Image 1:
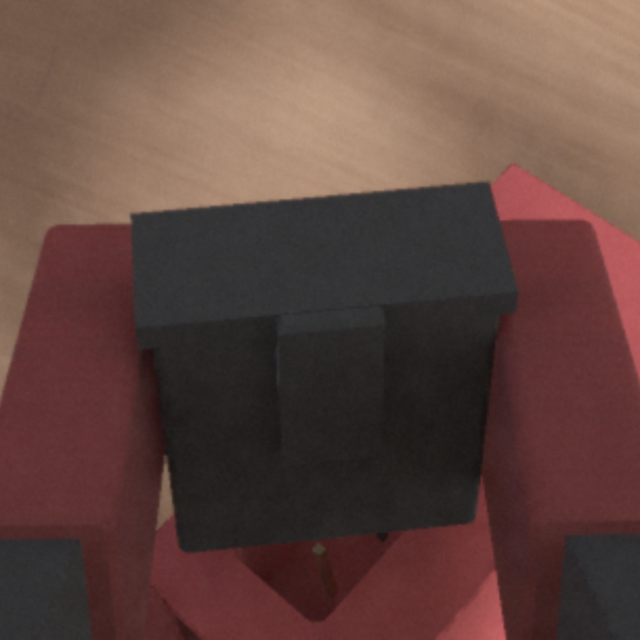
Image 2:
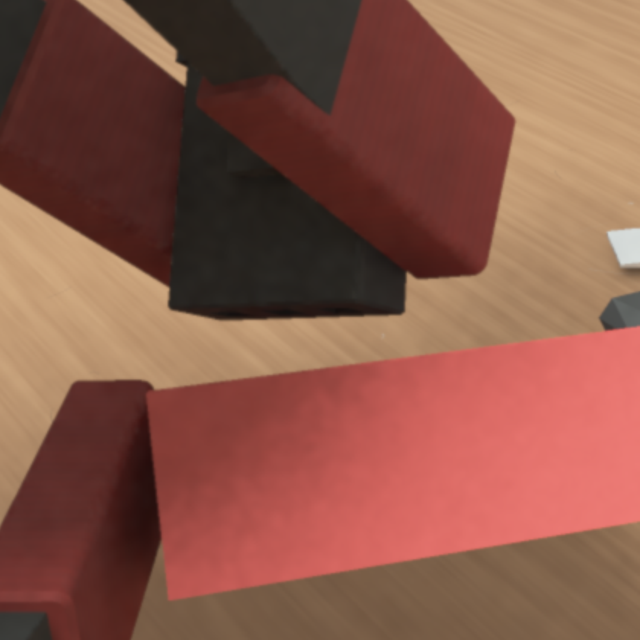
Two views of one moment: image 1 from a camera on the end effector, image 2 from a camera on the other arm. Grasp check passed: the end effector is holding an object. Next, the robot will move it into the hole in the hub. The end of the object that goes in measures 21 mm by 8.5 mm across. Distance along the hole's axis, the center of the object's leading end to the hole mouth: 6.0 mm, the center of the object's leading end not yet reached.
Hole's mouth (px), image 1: (369, 482)
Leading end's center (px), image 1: (322, 488)
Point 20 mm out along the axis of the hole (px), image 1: (339, 353)
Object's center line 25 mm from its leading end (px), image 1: (319, 259)
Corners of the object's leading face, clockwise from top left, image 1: (172, 452), (456, 424), (478, 525), (178, 556)
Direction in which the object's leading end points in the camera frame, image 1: [0.02, 0.72, 0.70]
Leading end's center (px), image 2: (284, 312)
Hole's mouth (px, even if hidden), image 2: (338, 372)
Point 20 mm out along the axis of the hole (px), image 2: (310, 157)
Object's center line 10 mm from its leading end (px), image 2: (291, 204)
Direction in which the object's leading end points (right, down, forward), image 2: [-0.04, 0.98, -0.18]
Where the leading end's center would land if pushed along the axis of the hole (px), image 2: (292, 378)
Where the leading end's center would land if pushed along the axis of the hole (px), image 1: (332, 522)

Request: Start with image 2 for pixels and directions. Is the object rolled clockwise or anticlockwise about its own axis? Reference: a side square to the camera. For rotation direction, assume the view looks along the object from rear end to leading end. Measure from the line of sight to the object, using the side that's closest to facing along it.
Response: Clockwise

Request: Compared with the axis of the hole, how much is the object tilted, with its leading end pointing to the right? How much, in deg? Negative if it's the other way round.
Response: -10

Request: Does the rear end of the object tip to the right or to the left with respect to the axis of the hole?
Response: Right

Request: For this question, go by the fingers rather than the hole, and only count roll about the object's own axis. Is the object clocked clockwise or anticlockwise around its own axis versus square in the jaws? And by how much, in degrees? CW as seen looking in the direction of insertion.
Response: Anticlockwise, 6°

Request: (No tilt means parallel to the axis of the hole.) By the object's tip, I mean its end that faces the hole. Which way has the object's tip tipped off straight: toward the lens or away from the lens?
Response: Toward the lens, by 2°.

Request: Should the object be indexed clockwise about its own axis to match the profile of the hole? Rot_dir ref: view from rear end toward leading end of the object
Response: No

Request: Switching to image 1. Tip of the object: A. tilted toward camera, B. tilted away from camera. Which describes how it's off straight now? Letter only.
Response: A

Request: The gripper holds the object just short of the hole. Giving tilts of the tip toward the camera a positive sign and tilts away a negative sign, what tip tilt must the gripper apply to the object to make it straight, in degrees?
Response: -7°
